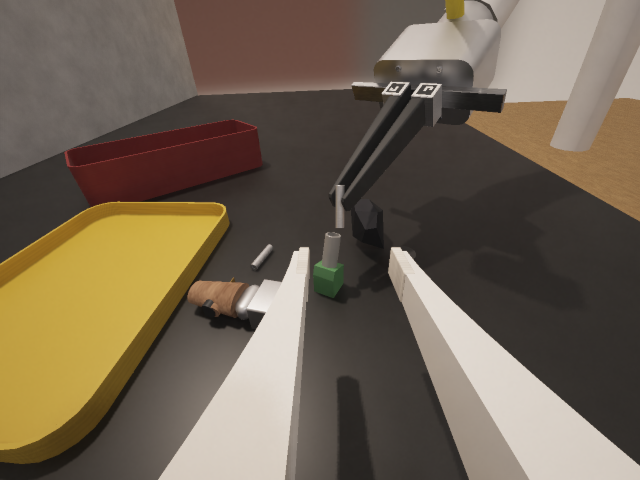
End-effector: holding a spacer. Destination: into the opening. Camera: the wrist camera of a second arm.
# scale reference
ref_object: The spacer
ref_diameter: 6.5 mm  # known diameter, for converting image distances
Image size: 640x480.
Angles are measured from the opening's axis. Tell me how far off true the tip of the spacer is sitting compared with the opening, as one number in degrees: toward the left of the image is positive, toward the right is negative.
-7°
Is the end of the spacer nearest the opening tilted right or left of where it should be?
right
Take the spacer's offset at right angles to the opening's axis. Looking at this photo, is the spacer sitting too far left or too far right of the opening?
It's sitting too far right.
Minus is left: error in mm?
4 mm
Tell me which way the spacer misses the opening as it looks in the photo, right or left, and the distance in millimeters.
Right, 4 millimeters
